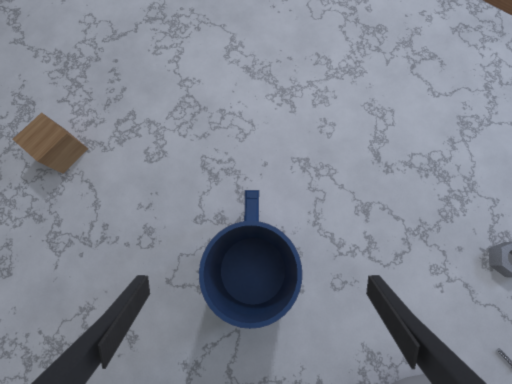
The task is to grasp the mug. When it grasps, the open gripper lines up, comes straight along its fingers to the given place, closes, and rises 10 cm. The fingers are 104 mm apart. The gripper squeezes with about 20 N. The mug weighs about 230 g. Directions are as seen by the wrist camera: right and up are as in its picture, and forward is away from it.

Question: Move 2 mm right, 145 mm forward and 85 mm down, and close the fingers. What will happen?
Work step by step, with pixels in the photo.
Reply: Open fingertips: [206, 322] and [311, 322]
Their height above the table: 10 mm
Way in: clear.
Between the pads: nothing. They close 9 mm to the side of it.
Answer: The fingers miss it, and close on air.

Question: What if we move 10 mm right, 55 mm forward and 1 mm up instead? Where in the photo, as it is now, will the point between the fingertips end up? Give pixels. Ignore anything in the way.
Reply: [271, 256]

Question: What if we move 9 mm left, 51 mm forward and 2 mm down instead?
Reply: [243, 262]

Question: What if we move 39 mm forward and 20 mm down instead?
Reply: [257, 297]

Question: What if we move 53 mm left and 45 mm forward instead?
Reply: [174, 261]
